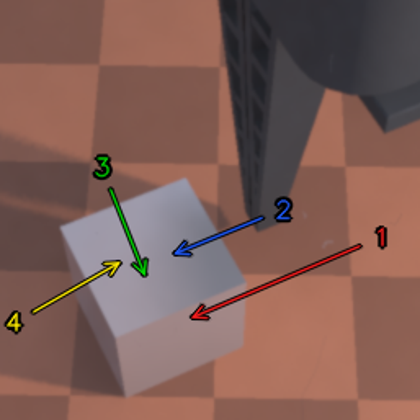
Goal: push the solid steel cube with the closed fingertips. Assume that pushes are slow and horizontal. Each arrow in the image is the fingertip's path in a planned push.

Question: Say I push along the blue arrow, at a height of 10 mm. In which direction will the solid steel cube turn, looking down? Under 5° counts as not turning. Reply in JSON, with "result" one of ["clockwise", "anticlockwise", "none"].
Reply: {"result": "anticlockwise"}
